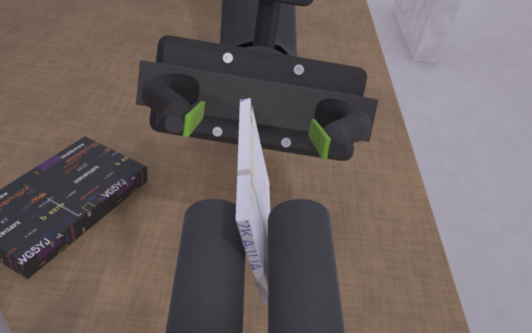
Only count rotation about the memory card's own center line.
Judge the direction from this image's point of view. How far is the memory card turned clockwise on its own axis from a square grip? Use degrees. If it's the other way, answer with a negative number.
-9

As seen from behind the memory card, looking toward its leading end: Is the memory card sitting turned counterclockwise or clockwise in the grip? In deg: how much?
9° counterclockwise
